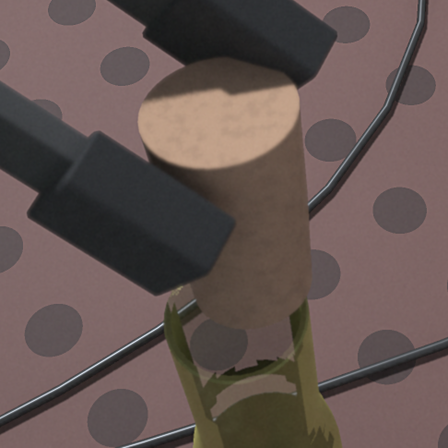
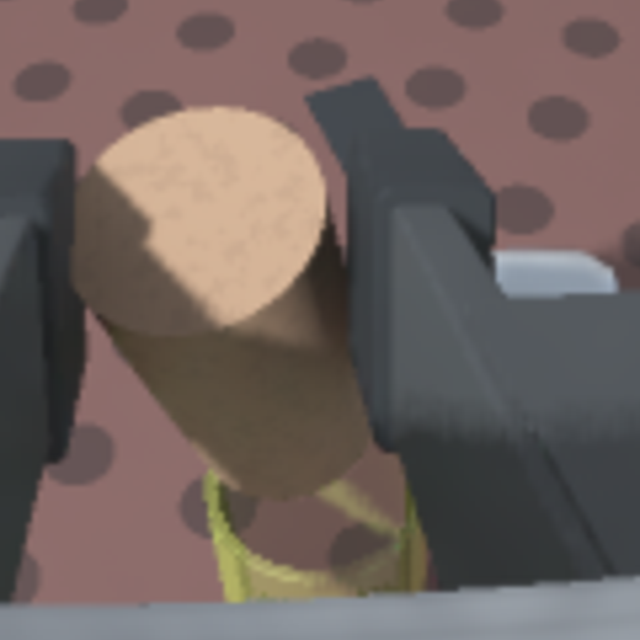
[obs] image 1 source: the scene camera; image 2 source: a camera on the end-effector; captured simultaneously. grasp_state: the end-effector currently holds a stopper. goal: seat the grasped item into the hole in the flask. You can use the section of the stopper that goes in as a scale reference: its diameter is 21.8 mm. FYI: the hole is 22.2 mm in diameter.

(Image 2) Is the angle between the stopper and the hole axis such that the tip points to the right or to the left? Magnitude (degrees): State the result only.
Right, 9°
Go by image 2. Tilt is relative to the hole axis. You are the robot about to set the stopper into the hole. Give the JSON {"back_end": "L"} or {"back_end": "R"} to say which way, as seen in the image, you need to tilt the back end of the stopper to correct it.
{"back_end": "R"}
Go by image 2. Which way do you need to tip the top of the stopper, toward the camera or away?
away
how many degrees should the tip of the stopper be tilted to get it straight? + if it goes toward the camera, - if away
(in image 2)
+7°
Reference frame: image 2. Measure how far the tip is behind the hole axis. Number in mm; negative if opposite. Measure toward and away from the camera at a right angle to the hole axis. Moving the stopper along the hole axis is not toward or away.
2.8
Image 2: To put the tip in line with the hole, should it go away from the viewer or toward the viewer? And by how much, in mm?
Toward, 2.8 mm
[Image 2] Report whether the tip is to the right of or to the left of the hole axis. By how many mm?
Left, 2.7 mm
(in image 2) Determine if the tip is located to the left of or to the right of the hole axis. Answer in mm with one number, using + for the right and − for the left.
-2.7
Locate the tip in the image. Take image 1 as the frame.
[252, 280]
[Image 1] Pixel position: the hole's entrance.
[236, 314]
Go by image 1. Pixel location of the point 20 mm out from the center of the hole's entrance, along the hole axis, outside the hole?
[223, 257]
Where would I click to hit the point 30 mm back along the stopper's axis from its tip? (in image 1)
[227, 151]
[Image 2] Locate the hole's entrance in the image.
[317, 482]
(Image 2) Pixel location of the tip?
[285, 415]
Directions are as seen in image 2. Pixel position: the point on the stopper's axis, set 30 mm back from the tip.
[215, 268]
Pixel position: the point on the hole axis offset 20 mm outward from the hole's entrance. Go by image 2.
[308, 378]
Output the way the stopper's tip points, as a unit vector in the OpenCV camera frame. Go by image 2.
[0.22, 0.58, 0.78]
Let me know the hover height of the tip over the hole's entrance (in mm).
9.7 mm
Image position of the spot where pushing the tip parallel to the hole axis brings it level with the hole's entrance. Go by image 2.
[290, 463]
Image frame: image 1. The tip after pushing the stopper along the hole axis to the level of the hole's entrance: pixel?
[258, 306]
